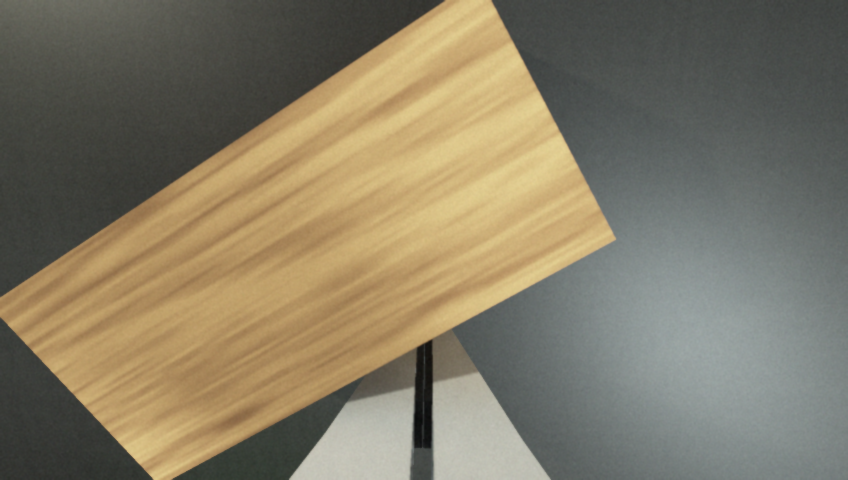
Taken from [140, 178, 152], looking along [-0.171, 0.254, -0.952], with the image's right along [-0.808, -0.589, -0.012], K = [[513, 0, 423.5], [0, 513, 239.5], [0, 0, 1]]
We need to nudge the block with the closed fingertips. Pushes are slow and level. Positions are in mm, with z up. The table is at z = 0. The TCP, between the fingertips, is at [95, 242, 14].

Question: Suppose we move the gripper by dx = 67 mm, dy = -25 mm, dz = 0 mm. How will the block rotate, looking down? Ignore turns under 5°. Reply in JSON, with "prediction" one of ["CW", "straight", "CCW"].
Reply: {"prediction": "CW"}
